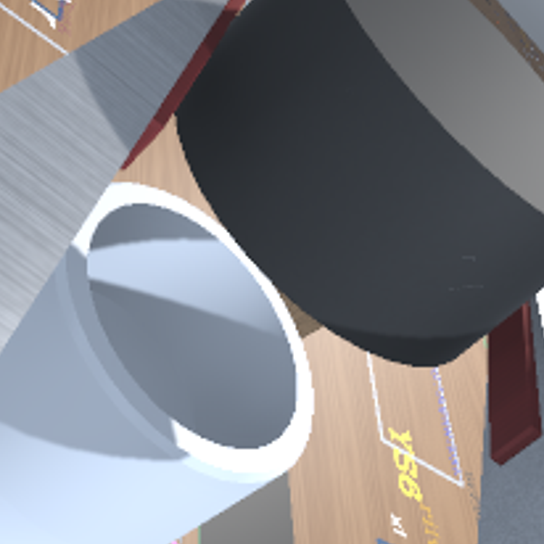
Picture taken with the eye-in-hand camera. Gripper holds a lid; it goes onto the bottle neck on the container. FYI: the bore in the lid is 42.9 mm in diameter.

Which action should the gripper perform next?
Swing the lid's rear end 6.7° toward the bottom of the picture and 2.5° further from the camera, pivoting on its leading end. Move the lid 2 mm toward the bottom of the picture and 5 mm nearer to the camera. Then guide it straight on.
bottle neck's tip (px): (201, 321)
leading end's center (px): (334, 206)
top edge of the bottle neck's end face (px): (104, 187)
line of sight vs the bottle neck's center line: 57.6°
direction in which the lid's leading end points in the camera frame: [-0.71, 0.62, 0.34]
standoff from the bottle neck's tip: 21 mm
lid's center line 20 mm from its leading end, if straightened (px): (467, 112)
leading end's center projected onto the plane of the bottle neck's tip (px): (209, 295)
